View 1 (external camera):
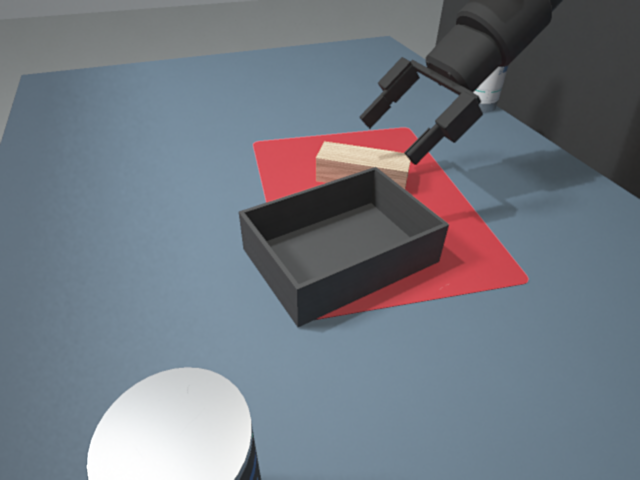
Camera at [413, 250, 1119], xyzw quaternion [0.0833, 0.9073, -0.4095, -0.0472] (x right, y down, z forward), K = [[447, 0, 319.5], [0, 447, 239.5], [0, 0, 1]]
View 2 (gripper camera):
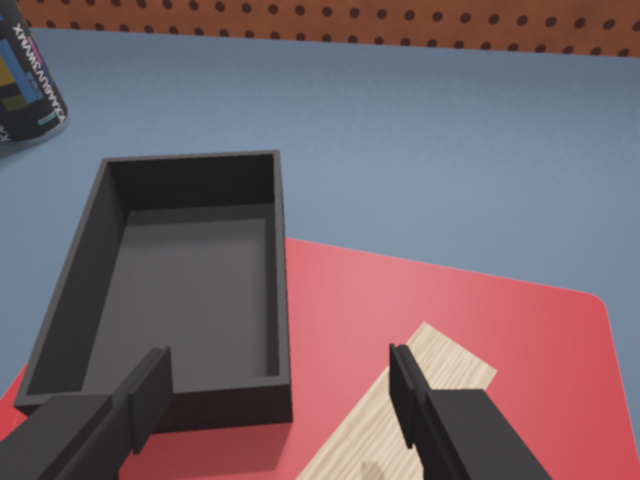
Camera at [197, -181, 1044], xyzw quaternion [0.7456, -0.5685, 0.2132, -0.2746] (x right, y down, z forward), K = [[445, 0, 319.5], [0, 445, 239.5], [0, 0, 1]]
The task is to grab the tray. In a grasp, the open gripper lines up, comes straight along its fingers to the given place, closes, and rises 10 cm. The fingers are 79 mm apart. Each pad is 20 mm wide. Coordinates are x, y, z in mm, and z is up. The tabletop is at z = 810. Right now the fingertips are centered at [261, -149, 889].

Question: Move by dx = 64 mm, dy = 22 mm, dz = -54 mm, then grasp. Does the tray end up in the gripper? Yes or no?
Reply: Yes
